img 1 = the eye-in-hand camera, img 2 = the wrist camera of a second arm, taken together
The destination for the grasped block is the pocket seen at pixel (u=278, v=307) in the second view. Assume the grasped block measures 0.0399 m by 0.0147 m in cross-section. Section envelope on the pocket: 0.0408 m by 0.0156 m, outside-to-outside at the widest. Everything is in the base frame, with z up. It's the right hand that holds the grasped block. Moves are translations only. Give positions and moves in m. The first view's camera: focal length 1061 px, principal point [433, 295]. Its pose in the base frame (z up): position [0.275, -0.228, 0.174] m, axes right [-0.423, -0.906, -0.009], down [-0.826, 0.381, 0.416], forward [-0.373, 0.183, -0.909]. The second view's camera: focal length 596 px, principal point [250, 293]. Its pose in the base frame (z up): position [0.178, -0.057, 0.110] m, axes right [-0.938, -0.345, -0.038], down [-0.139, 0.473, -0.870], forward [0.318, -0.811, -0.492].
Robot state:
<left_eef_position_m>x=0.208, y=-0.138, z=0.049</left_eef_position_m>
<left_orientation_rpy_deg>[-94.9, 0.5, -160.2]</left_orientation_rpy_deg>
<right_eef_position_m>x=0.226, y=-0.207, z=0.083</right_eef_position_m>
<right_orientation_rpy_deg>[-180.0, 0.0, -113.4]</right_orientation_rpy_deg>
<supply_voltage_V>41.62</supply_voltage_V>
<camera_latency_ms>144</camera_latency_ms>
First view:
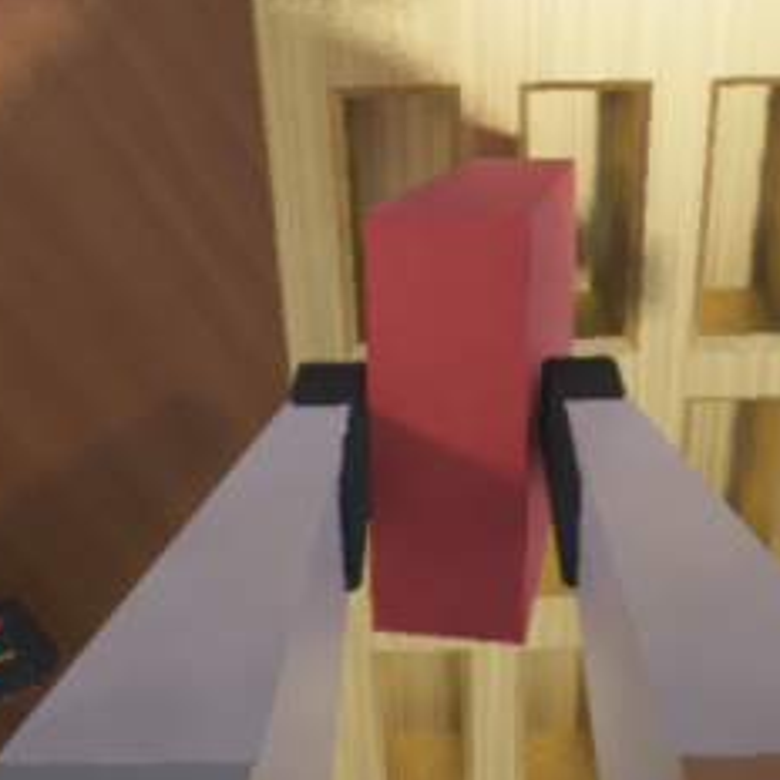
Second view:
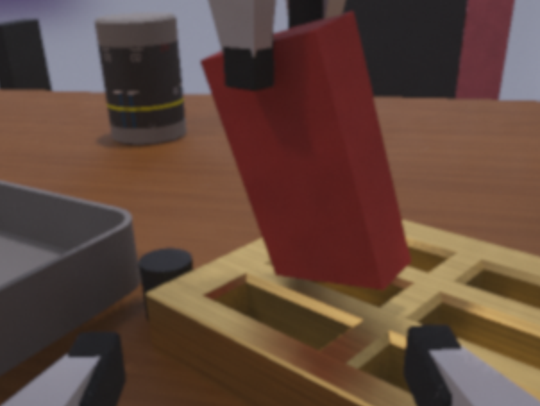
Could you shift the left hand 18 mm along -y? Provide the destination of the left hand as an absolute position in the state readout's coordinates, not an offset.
x=0.208, y=-0.156, z=0.049

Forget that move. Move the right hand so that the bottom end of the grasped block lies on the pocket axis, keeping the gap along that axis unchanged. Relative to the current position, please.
x=0.014, y=0.014, z=0.000
